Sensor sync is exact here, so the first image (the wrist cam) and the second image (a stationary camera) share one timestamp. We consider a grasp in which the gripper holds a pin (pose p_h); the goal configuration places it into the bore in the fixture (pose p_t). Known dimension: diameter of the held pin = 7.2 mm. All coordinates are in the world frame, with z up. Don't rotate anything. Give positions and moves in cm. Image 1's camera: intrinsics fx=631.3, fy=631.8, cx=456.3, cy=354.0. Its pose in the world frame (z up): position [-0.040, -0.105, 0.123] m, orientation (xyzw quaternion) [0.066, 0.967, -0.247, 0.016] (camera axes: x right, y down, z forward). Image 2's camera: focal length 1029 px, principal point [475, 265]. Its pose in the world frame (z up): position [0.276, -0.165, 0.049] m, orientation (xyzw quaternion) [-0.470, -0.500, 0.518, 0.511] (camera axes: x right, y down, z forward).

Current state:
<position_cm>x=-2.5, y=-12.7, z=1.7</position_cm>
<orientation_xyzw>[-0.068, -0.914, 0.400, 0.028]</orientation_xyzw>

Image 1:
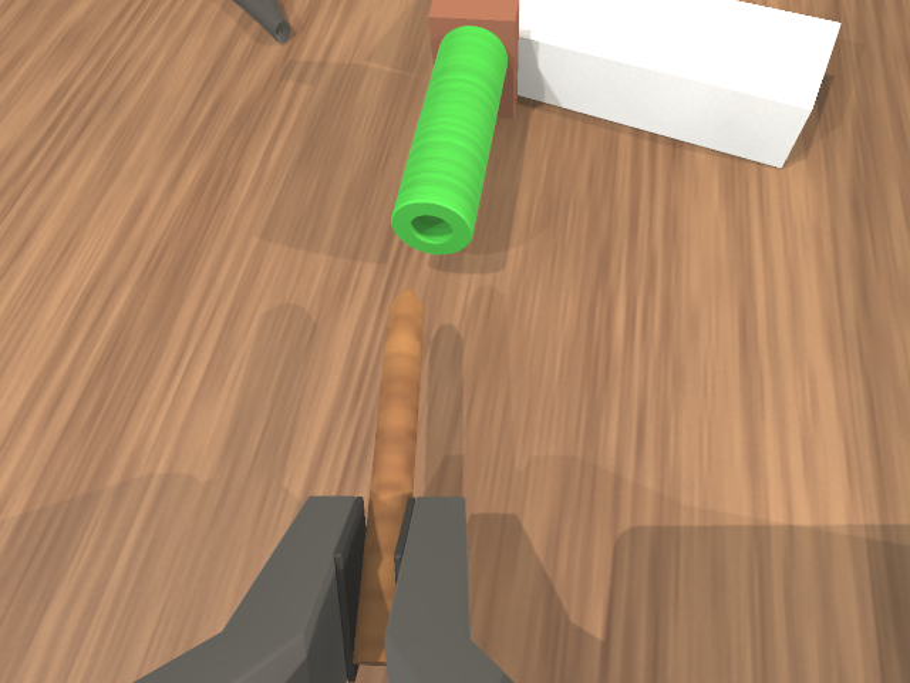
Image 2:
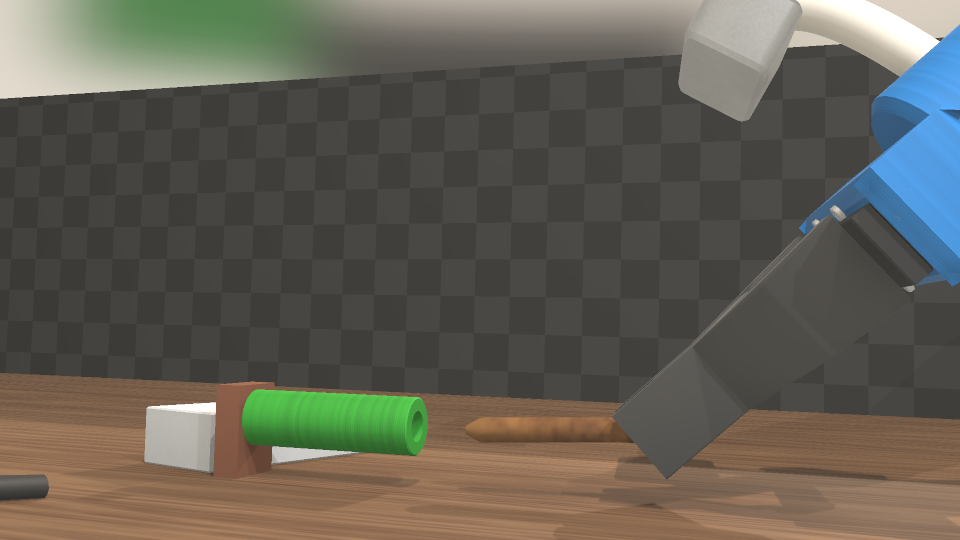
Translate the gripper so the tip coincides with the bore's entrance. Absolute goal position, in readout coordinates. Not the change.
x=-3.1, y=-14.2, z=1.7
